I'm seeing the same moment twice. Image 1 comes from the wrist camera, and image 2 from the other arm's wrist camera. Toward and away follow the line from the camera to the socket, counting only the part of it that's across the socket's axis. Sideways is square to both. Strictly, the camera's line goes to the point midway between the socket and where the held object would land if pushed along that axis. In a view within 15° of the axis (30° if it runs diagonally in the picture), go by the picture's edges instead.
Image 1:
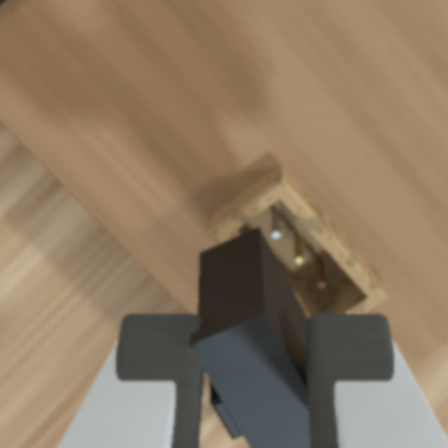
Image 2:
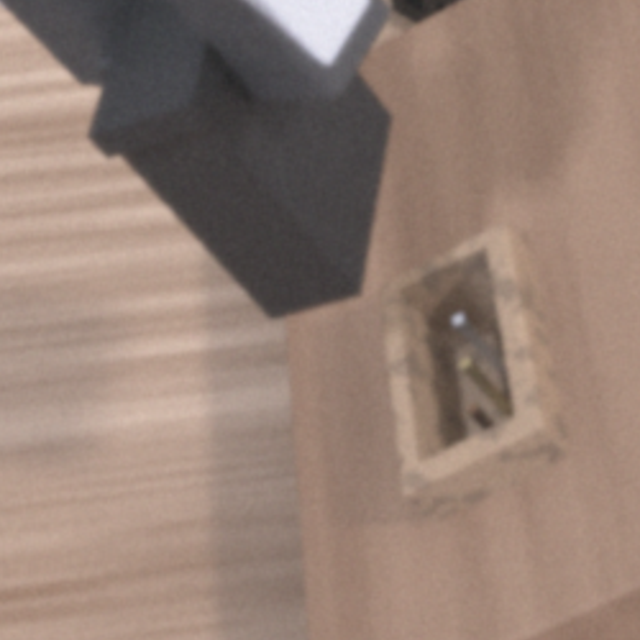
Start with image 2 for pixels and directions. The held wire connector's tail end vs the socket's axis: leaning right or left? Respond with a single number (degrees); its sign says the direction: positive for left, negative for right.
-2

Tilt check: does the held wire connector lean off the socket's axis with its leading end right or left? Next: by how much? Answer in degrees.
2 deg left

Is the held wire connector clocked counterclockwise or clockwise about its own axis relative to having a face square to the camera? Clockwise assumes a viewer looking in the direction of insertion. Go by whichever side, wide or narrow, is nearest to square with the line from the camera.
clockwise

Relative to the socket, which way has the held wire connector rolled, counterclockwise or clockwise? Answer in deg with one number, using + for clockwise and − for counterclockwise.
+14

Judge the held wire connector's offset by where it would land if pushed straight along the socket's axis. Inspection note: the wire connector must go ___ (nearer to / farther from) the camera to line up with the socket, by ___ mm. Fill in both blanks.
Nearer to, 4.9 mm

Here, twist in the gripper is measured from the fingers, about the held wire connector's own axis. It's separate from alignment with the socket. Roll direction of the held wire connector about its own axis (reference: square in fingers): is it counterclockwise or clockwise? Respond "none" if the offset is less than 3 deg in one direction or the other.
counterclockwise
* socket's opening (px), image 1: [299, 266]
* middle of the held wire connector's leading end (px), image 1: [262, 298]
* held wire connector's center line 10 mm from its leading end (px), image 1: [265, 349]
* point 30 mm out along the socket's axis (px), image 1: [310, 429]
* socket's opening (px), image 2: [453, 350]
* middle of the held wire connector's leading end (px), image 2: [335, 218]
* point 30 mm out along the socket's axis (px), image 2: [184, 58]
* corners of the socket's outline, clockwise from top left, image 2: [396, 290], [486, 244], [515, 416], [418, 463]
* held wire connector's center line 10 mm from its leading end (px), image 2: [251, 118]
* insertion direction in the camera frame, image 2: [0.47, 0.56, 0.69]
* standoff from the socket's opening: 11.0 mm
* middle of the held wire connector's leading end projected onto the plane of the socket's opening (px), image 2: [424, 314]
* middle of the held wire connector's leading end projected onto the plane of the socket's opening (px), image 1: [261, 248]
